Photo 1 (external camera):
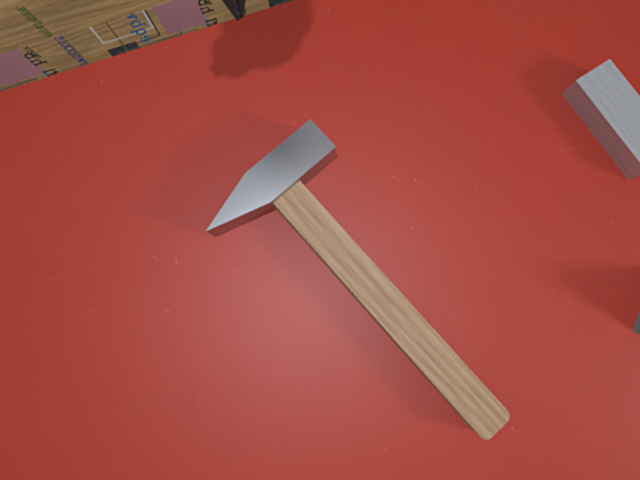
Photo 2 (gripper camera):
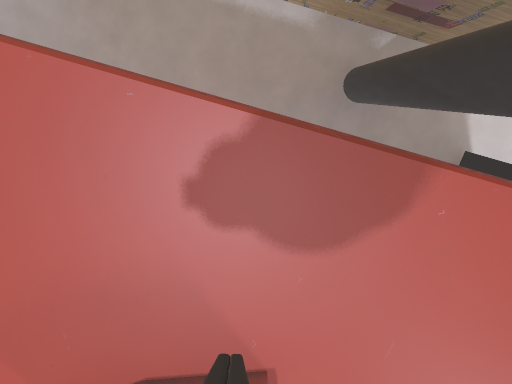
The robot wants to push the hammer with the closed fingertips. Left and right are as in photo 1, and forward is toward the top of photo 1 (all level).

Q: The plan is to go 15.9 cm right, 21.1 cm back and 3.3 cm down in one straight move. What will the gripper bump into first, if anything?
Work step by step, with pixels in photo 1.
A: Path of the gripper's tip: (238, 15) to (459, 314)
Height above the table: 8.2 cm to 4.8 cm
Nothing is in the way.
Answer: Nothing
